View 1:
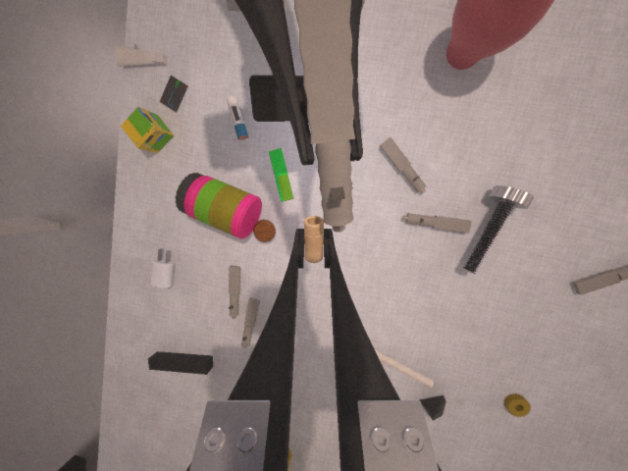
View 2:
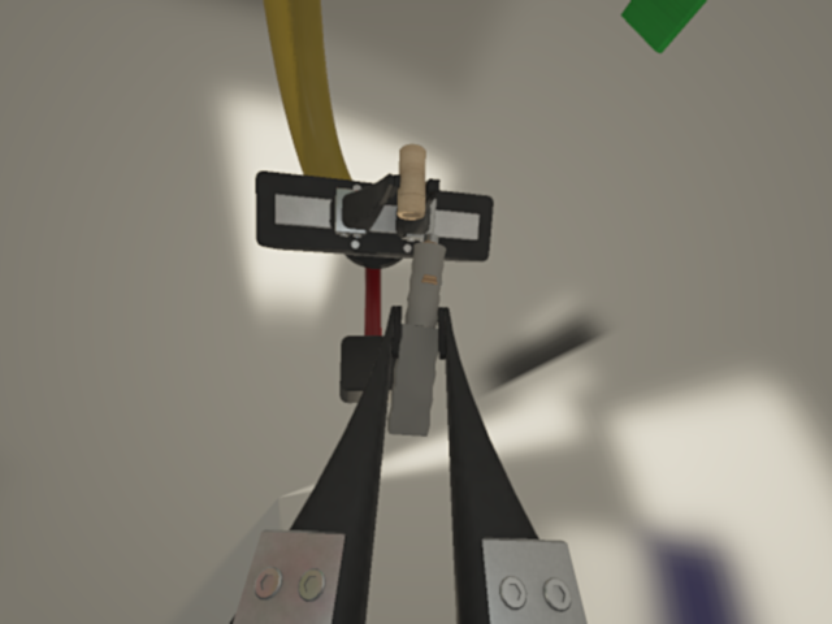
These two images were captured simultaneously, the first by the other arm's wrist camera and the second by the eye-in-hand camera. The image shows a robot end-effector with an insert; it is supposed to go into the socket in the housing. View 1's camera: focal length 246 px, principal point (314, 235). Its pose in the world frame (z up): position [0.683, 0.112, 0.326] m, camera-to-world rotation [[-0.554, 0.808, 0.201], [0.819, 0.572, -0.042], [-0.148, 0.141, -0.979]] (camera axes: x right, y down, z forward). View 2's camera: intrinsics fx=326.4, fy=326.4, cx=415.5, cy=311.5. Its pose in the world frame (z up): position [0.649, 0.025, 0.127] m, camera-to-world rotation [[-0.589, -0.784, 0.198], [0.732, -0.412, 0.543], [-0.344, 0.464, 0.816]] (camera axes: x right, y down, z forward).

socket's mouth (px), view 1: (314, 220)
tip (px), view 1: (338, 228)
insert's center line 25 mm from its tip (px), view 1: (334, 172)
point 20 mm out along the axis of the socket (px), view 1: (314, 182)
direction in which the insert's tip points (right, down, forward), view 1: [0.12, 0.85, 0.52]
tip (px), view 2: (431, 236)
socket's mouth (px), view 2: (411, 215)
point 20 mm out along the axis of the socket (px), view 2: (409, 270)
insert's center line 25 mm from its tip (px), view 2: (423, 296)
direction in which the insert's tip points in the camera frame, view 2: [0.12, -0.99, 0.12]
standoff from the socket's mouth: 4 mm
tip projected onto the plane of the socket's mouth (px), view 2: (431, 227)
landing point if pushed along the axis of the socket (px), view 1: (338, 235)
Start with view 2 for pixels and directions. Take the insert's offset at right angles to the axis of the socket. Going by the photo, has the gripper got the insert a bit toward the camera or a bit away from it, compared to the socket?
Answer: A bit away from the camera, 14 mm.
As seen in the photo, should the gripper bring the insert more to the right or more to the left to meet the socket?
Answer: It should bring it more to the left.
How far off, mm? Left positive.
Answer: -8 mm
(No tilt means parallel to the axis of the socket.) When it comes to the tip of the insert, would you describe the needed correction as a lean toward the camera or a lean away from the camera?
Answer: Toward
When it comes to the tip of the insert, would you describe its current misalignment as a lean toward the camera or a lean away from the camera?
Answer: Away
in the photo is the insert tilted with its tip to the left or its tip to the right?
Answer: right
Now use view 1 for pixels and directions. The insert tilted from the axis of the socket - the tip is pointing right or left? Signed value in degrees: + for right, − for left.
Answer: 7
